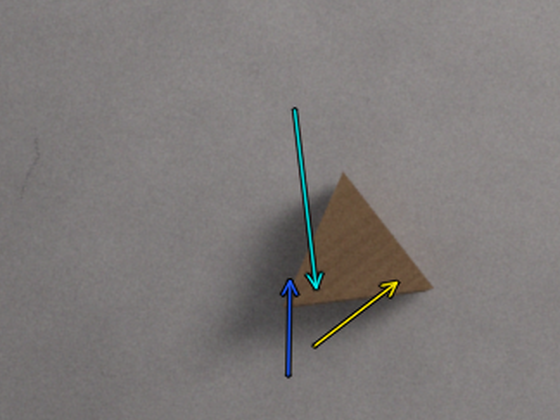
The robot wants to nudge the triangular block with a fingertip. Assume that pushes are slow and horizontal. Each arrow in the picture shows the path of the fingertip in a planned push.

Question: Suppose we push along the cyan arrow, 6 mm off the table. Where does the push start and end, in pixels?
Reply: From (294, 109) to (316, 287)

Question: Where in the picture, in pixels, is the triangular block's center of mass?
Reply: (351, 256)

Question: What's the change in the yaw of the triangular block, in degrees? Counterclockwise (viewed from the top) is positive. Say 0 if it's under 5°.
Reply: 16
